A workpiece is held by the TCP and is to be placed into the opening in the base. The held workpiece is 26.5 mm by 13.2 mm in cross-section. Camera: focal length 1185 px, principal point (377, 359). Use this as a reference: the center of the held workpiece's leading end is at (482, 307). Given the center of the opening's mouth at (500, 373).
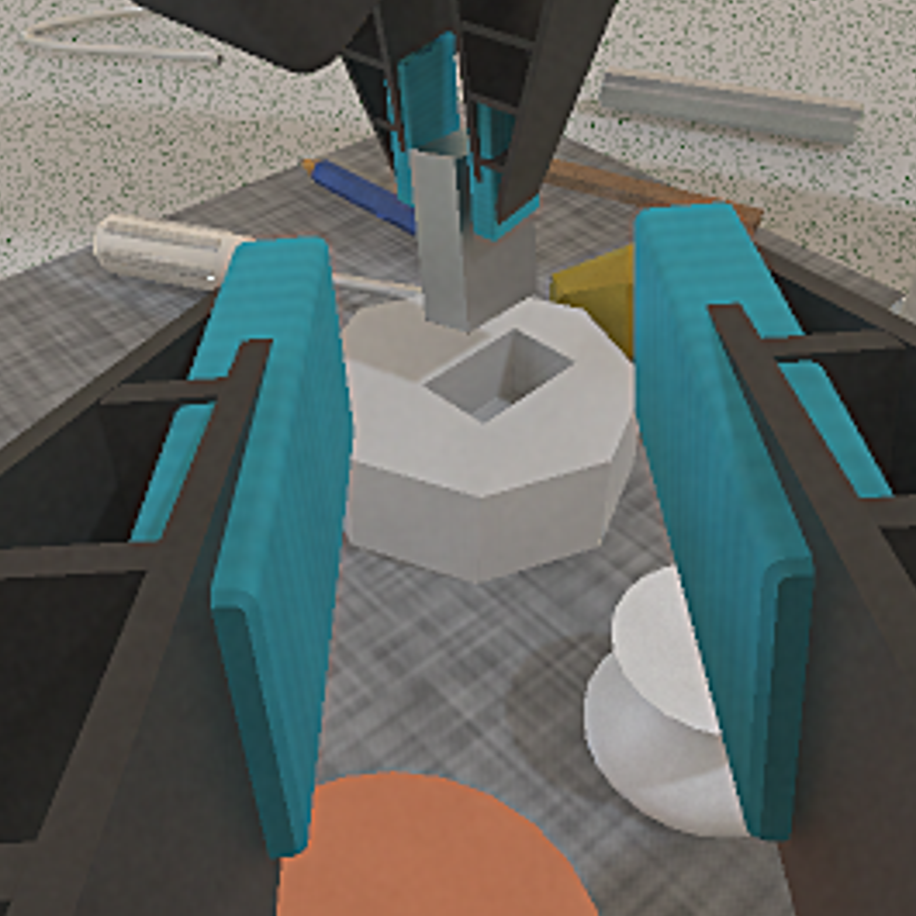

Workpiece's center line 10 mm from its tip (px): (479, 268)
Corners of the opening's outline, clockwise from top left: (421, 385), (514, 328), (576, 362), (483, 424)
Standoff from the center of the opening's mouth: 15.5 mm
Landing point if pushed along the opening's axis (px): (480, 358)
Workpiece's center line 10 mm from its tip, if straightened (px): (483, 271)
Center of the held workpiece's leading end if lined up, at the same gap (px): (502, 321)
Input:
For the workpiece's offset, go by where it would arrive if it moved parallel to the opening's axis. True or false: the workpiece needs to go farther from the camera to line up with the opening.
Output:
False
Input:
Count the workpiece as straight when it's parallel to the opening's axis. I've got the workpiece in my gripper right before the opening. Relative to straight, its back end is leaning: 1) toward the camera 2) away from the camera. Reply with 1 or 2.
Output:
2
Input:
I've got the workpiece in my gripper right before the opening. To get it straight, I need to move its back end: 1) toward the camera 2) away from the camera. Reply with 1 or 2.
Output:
1
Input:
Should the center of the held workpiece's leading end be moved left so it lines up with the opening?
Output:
No
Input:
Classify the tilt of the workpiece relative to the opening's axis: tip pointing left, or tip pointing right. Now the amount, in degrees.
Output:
6° right
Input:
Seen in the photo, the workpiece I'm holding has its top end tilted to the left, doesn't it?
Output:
Yes
